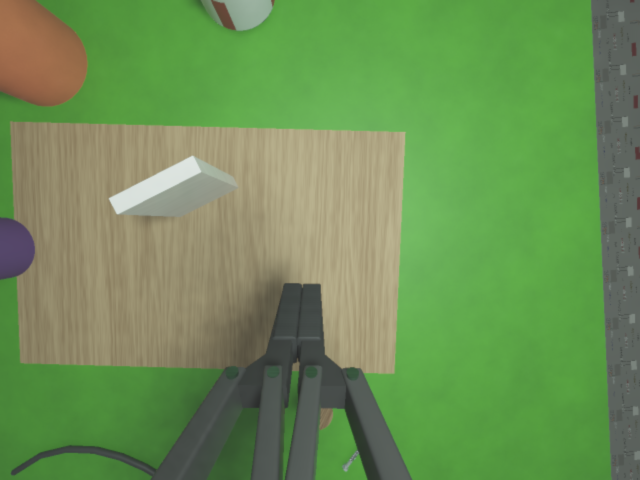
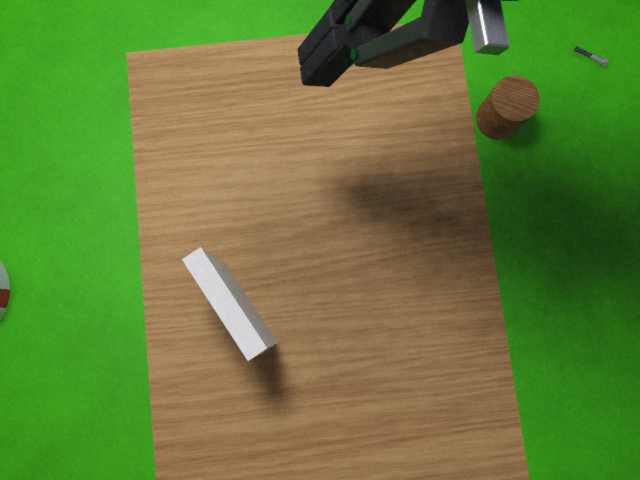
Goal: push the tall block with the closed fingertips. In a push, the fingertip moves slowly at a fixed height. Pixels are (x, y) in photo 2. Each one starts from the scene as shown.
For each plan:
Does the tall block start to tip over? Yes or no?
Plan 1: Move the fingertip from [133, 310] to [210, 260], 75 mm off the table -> Yes
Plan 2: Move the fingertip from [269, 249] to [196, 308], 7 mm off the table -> No
